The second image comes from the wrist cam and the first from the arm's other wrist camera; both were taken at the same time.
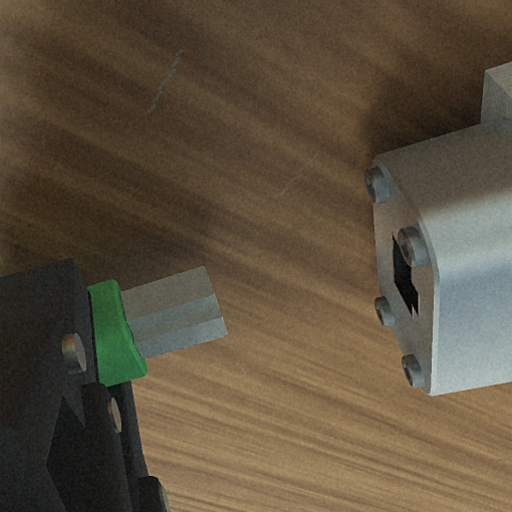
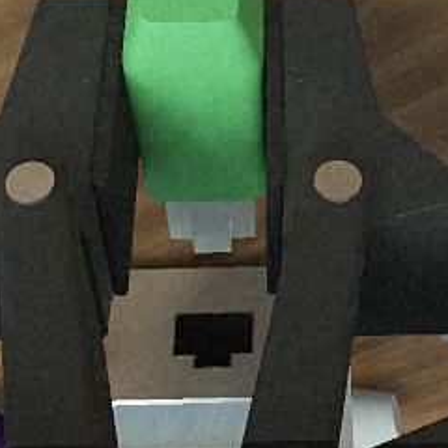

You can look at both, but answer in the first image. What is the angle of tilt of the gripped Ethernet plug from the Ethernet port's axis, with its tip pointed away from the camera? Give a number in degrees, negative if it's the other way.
+4
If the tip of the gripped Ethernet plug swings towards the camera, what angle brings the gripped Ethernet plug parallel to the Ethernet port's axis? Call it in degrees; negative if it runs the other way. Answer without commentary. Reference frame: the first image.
+4
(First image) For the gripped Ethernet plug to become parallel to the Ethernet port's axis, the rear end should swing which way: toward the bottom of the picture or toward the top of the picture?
Up
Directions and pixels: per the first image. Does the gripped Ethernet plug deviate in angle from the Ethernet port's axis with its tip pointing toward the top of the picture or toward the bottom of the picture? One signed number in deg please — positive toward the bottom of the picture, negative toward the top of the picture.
-3
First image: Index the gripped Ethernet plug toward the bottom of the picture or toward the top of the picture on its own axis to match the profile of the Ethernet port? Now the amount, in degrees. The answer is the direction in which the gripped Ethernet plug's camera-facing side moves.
Down, 1°
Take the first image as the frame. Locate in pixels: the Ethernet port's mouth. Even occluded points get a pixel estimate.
(402, 275)
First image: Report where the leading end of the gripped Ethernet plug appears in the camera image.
(216, 300)
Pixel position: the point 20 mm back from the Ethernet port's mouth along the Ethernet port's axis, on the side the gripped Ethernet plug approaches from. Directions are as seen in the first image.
(269, 307)
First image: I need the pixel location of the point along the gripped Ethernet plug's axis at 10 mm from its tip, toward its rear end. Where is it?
(159, 318)
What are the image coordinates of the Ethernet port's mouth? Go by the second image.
(213, 333)
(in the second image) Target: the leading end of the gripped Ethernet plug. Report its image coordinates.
(214, 218)
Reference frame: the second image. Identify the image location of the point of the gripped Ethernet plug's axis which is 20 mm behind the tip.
(205, 137)
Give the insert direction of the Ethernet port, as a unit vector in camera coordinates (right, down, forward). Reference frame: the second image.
[0.01, 0.67, 0.74]
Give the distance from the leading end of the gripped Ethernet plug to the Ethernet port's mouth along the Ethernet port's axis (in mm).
28 mm
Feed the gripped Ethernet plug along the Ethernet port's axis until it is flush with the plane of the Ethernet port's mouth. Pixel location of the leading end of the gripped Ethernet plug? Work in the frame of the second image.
(228, 320)
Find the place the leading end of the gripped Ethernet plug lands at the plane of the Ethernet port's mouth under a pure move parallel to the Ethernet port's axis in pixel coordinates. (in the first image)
(396, 255)
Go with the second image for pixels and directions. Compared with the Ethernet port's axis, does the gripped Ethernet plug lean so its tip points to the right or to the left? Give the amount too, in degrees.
Left, 1°
